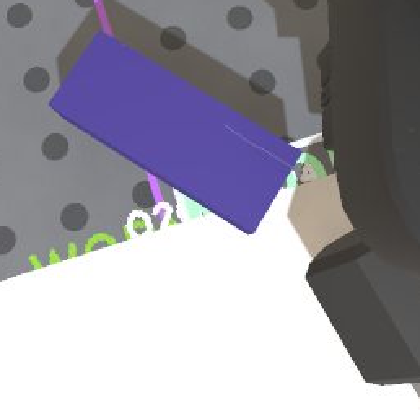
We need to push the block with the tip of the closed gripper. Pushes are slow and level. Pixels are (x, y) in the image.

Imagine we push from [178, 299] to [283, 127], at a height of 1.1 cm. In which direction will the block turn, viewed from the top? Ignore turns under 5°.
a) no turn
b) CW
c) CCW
c
